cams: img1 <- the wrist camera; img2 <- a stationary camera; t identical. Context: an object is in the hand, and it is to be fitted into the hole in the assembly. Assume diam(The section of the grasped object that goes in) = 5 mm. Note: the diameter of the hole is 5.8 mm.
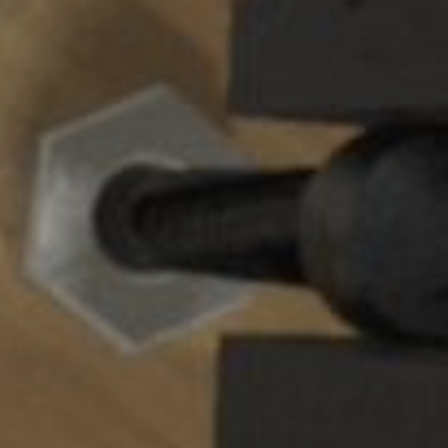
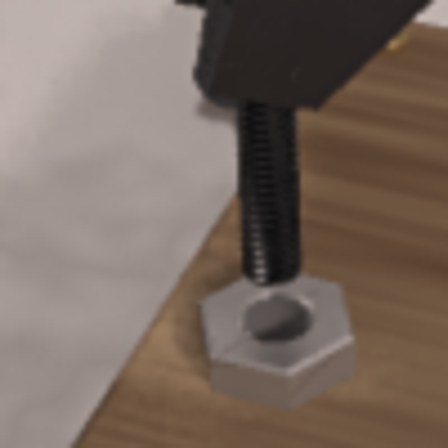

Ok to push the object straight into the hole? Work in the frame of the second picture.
Yes. It's lined up and straight, so slide it straight in.
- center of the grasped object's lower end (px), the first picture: (175, 220)
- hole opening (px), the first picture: (150, 218)
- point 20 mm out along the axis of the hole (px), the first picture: (286, 224)
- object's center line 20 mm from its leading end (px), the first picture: (329, 228)
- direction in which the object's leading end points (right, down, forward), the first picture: [-0.17, 0.04, 0.98]
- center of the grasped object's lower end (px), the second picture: (272, 269)
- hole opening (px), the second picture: (276, 316)
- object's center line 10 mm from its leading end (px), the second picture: (268, 173)
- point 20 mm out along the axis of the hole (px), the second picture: (268, 125)
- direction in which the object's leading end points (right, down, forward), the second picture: [0.02, 0.80, 0.60]
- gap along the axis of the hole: 5.2 mm
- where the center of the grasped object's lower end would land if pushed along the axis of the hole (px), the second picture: (274, 317)
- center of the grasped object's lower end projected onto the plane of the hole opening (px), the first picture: (145, 219)
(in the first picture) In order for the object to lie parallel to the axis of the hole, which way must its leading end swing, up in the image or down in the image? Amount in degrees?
0 degrees
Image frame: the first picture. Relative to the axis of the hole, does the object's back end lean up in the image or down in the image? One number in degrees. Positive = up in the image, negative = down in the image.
0
